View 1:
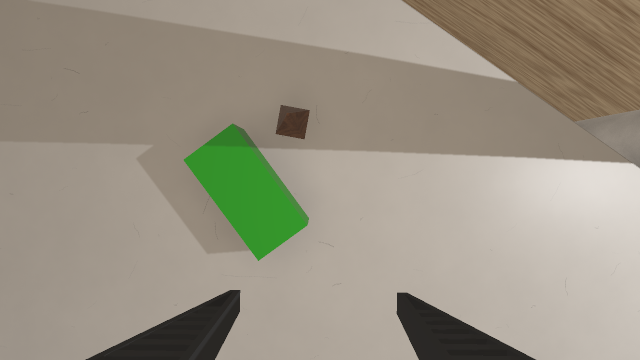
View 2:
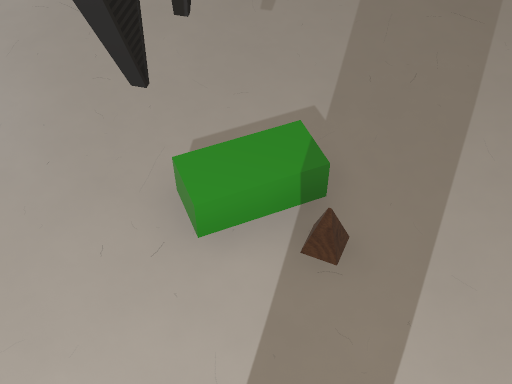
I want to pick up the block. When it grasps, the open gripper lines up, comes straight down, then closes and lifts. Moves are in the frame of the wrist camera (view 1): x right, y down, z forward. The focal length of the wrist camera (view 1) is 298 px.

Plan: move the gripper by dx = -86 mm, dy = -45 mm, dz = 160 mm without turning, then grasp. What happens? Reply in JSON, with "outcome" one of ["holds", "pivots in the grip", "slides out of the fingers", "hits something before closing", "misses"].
{"outcome": "hits something before closing"}
